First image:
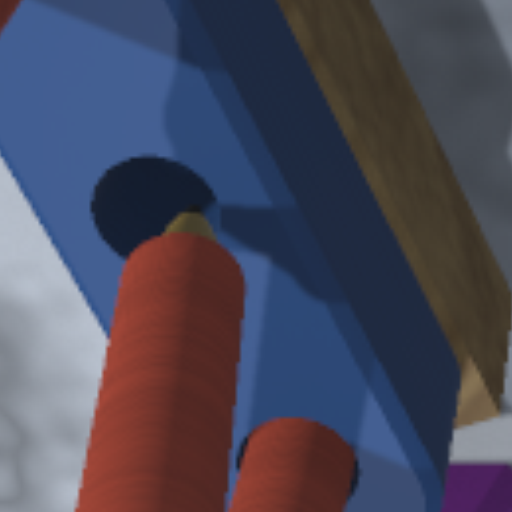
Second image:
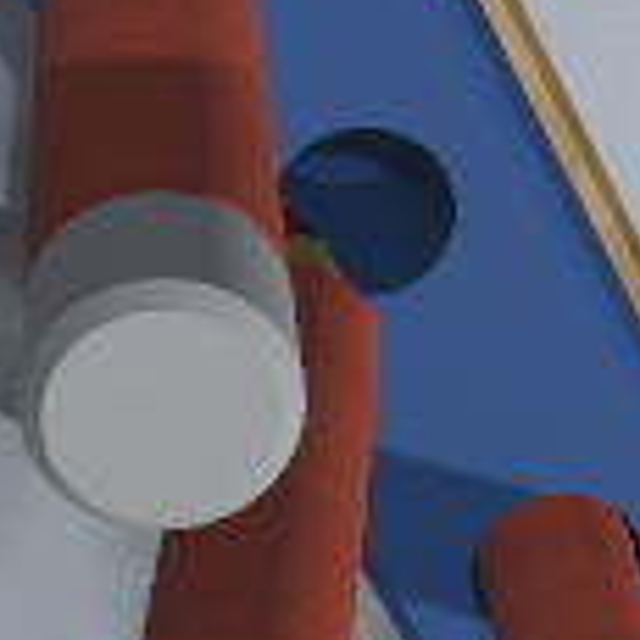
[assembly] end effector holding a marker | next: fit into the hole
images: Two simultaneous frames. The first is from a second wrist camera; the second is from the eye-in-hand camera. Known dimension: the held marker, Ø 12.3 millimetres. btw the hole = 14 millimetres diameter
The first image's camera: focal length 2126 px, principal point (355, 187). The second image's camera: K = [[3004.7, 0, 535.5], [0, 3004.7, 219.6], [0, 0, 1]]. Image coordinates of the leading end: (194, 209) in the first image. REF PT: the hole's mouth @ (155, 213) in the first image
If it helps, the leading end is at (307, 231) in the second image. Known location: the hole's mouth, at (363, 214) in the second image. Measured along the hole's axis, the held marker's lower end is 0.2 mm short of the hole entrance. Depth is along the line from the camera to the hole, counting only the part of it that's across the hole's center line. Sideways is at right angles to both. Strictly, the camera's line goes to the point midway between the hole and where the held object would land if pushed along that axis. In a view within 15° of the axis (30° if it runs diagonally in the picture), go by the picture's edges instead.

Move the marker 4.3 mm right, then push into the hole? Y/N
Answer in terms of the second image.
No. Swing the marker's rear end 8° right, pivoting on its leading end. Then make that move, and push it straight in.
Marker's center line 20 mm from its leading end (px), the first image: (180, 307)
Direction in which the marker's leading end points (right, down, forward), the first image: [0.00, -0.46, 0.89]
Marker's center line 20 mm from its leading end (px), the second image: (287, 368)
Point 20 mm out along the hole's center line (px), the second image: (386, 337)
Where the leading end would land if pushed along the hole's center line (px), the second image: (306, 230)
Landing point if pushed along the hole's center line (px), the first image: (194, 208)
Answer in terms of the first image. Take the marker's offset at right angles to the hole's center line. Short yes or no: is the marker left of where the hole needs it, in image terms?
No
